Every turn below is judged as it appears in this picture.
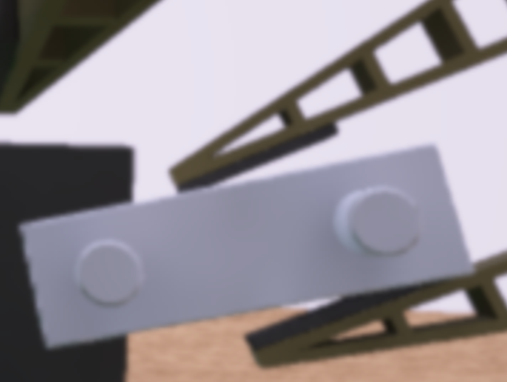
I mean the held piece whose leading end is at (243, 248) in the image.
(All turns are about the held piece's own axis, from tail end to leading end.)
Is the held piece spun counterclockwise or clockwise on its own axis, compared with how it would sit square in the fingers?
clockwise

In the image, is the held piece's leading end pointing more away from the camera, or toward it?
toward

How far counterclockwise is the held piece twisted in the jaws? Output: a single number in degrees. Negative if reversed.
-11
